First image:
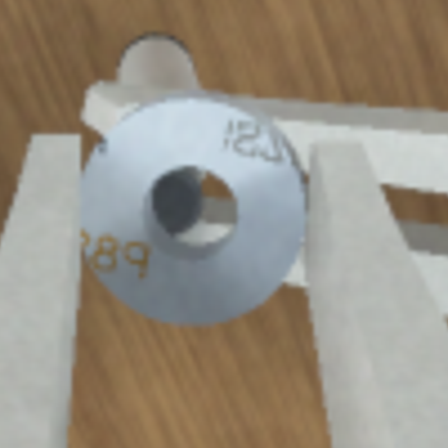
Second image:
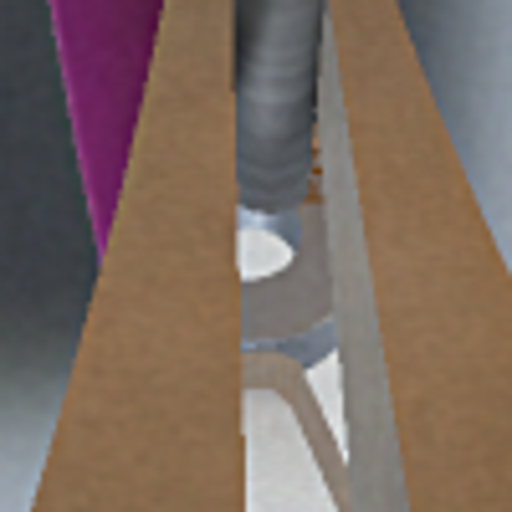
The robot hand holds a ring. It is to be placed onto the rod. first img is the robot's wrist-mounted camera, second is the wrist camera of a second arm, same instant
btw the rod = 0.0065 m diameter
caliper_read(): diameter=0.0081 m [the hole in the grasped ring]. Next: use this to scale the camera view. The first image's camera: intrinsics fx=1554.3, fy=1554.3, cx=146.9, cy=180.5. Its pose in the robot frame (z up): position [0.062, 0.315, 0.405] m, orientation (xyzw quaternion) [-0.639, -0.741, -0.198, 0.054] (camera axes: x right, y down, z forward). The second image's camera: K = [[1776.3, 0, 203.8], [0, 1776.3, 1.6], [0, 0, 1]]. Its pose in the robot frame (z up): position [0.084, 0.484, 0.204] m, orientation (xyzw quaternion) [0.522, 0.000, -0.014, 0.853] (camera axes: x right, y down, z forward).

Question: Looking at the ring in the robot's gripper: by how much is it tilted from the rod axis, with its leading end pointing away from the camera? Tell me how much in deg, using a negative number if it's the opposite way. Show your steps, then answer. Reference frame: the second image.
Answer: Leading end at (249, 231)
10 mm back along its center line: (249, 291)
If it were straight, that would be at (246, 304)
The difference has a component of 12.8 px away from the camera
At about 10.24 px/mm, that's 12.8 / 10.24 = 1.2 mm
Its rear end leans asin(1.2 / 10) = 7° that way, so its leading end points toward the camera
Answer: -7

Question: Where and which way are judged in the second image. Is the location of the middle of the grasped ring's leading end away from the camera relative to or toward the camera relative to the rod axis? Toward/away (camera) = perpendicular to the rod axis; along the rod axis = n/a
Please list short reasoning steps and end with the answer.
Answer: Leading end at (249, 231), rod at (267, 185)
Gap along the axis ≈ 2.9 mm
Pushed straight on, it lands at (249, 209)
Its miss has a component of 24.7 px toward the camera
Scale that way ≈ 10.4 px/mm
Offset = 24.7 / 10.4 = 2.4 mm
Answer: Toward
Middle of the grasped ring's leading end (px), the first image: (197, 198)
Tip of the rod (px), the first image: (167, 203)
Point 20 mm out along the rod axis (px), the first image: (172, 252)
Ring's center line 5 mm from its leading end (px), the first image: (192, 209)
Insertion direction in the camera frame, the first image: [0.00, -0.18, 0.98]
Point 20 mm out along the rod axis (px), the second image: (260, 329)
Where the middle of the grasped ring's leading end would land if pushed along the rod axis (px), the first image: (196, 192)
